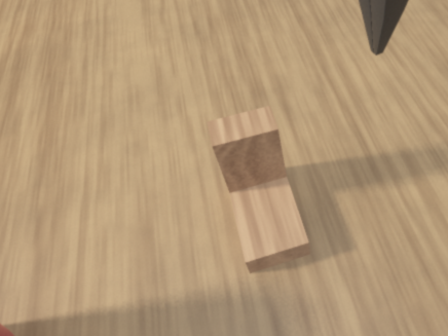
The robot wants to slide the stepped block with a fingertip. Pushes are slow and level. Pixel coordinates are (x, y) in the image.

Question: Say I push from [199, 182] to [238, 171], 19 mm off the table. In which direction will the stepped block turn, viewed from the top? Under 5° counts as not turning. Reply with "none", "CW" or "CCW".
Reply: CW
